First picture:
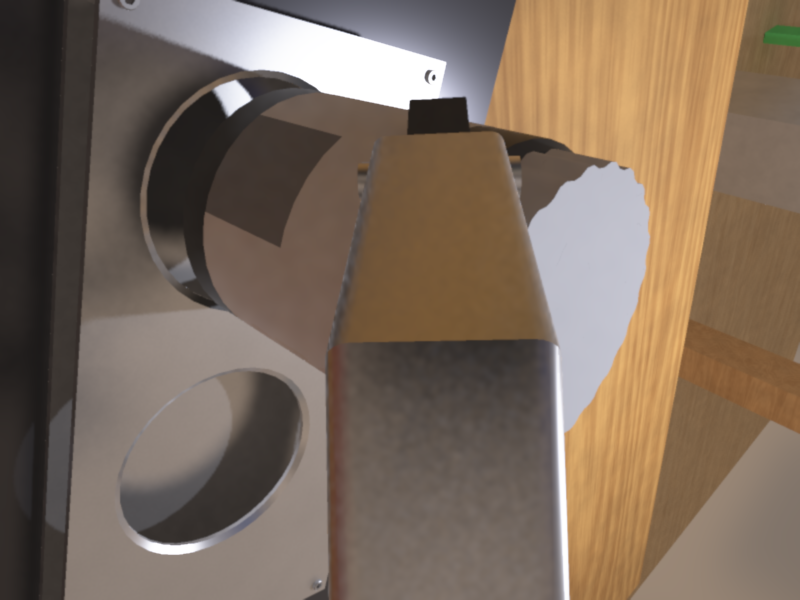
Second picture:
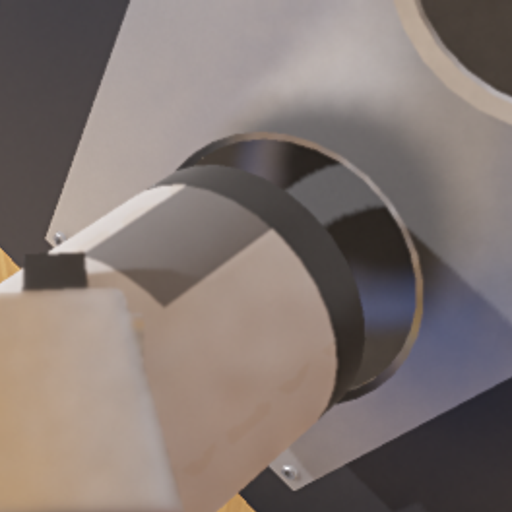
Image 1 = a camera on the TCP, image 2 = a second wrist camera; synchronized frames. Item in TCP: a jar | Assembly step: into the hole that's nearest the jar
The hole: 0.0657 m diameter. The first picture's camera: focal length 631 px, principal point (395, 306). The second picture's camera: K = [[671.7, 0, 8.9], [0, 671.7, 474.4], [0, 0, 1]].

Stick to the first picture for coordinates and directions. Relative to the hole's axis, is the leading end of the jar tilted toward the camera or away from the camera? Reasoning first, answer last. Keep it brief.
Leading end at (288, 209)
50 mm back along its center line: (420, 264)
If it were straight, that would be at (412, 272)
The difference has a component of 3.7 px away from the camera
At about 2.83 px/mm, that's 3.7 / 2.83 = 1.3 mm
Its rear end leans asin(1.3 / 50) = 1° that way, so its leading end points toward the camera
=> Toward

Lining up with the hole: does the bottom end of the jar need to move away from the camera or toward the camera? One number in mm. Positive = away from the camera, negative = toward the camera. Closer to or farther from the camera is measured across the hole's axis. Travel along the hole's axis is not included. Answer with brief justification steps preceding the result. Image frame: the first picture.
The first picture: leading end at (288, 209), hole at (262, 199)
The second picture: leading end at (236, 301), hole at (268, 284)
Let g be the gap along the axis, d the offset away from the first picture's camera, and s the offset downward in the first picture
s ≈ -0.6 mm
In the first picture it looks 7.5 mm out along the axis: 0.58 g + 0.82 d = 7.5
In the second picture it looks 7.4 mm out along the axis: 0.69 g - 0.19 d - 0.7 s = 7.4
Solving: g = 10.6 mm, d = 1.7 mm
=> -1.7
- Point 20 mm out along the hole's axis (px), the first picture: (302, 219)
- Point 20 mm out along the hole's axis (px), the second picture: (216, 328)
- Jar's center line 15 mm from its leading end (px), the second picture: (193, 334)
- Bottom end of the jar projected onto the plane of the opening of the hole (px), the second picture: (262, 278)
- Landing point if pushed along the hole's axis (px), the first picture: (267, 199)
